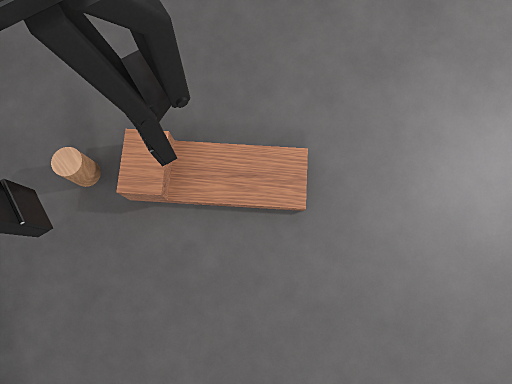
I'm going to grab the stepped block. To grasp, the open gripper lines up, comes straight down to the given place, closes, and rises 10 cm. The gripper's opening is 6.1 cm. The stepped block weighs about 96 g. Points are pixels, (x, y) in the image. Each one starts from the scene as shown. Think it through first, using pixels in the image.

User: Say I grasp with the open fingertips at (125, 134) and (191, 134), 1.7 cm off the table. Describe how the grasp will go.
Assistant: Way in: clear.
The fingers overlap it by 1.9 cm from their tips.
Width at the pads: 3.7 cm
Once gripped, the pads press on it head-on.
Weight: about 96 g
Center of mass: (197, 171), 5.0 cm horizontally from the middle of where it's gripped
The pads can hold that.
Answer: It's held firmly, and lifts cleanly.

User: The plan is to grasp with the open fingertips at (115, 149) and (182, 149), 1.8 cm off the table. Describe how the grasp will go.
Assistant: Way in: clear.
The fingers overlap it by 1.7 cm from their tips.
Width at the pads: 3.8 cm
Once gripped, the pads press on it head-on.
Weight: about 96 g
Center of mass: (197, 171), 4.5 cm horizontally from the middle of where it's gripped
The pads can hold that.
Answer: It's held firmly, and lifts cleanly.

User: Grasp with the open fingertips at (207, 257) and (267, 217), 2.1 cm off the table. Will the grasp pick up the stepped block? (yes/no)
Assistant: Way in: clear.
Between the pads: nothing. They close 5.7 cm to the side of it.
Answer: no

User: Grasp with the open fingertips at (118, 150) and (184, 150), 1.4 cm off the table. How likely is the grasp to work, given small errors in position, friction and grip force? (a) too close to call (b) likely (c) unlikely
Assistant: Way in: clear.
The fingers overlap it by 2.1 cm from their tips.
Width at the pads: 3.8 cm
Once gripped, the pads press on it head-on.
Weight: about 96 g
Center of mass: (197, 171), 4.5 cm horizontally from the middle of where it's gripped
The pads can hold that.
Answer: b

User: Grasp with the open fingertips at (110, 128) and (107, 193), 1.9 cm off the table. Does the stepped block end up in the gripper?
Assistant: Way in: clear.
Between the pads: nothing. They close 0.2 cm to the side of it.
Answer: No.

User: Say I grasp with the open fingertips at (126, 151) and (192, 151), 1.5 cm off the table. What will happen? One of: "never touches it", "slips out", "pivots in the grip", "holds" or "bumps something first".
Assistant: Way in: clear.
The fingers overlap it by 2.0 cm from their tips.
Width at the pads: 3.9 cm
Once gripped, the pads press on it head-on.
Weight: about 96 g
Center of mass: (197, 171), 4.5 cm horizontally from the middle of where it's gripped
The pads can hold that.
Answer: holds
